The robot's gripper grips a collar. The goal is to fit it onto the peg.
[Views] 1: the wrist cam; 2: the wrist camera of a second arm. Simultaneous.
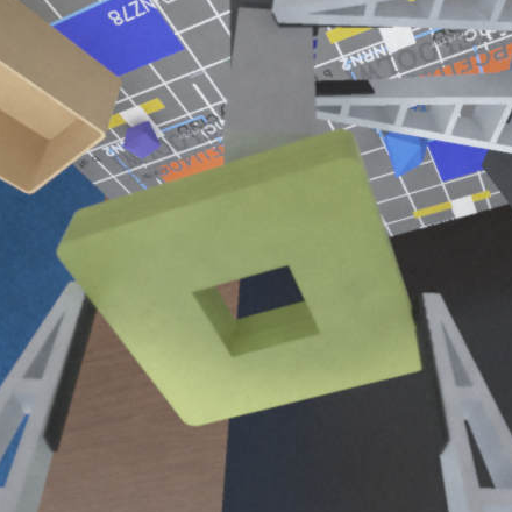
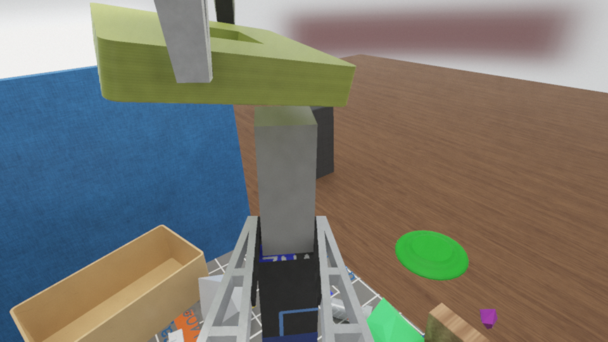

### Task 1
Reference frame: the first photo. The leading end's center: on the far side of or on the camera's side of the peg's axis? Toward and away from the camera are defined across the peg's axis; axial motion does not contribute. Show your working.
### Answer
The first photo: leading end at [260, 277], peg at [268, 166]
The second photo: leading end at [214, 72], peg at [284, 114]
Let g be the gap along the axis, d the offset away from the first photo's camera, and s the offset to the right in the first photo
s ≈ -0.6 mm
In the first photo it looks 19.8 mm out along the axis: 0.66 g + 0.75 d = 19.8
In the second photo it looks 10.4 mm out along the axis: 0.95 g - 0.02 d - 0.33 s = 10.4
Solving: g = 11.1 mm, d = 16.6 mm
Answer: far side
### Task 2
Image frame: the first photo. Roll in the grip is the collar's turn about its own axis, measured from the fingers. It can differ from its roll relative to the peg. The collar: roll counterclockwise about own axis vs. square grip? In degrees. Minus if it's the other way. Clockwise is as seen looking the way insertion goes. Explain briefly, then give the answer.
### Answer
Across its leading end, its midline runs from [138, 311] to [389, 241]
Square in the fingers, that would run from [123, 272] to [392, 282]
So it's rolled about 23° counterclockwise
Answer: 23
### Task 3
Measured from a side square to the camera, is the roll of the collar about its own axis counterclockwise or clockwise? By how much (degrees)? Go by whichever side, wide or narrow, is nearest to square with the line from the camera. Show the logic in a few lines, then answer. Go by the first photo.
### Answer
Across its leading end, its midline runs from [138, 311] to [389, 241]
Square to the camera, that would run from [123, 271] to [392, 283]
So it's rolled about 24° counterclockwise
Answer: counterclockwise, 24°
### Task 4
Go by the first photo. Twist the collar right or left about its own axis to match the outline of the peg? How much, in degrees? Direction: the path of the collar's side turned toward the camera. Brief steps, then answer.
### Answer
Across its leading end, its midline runs from [138, 311] to [389, 241]
Matched to the peg, that would run from [123, 272] to [392, 282]
So it's rolled about 23° left
Answer: right, 23°
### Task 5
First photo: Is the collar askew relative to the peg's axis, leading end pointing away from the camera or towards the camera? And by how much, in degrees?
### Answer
away, 10°
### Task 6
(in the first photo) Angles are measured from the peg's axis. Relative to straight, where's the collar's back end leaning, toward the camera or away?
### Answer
It's leaning toward the camera.
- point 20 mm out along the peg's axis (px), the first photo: [264, 256]
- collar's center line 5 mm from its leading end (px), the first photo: [259, 296]
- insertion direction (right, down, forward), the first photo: [-0.03, -0.71, 0.70]
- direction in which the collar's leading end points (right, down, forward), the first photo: [-0.05, -0.57, 0.82]
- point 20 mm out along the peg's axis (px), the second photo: [282, 32]
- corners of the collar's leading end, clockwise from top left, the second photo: [93, 40], [264, 58], [350, 107], [102, 102]
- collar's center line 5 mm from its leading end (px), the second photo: [215, 50]
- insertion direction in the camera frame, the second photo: [-0.01, 0.88, 0.48]
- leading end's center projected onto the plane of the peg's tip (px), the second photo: [219, 116]
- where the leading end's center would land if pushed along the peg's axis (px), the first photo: [262, 231]
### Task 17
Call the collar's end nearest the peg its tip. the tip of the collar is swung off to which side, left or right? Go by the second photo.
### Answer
left
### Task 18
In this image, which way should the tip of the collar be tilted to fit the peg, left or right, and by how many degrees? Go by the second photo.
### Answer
Right, 10 degrees
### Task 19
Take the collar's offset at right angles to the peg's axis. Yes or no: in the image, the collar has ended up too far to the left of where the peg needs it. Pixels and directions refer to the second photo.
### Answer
Yes
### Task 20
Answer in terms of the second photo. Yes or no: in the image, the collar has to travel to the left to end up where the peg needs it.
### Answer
No
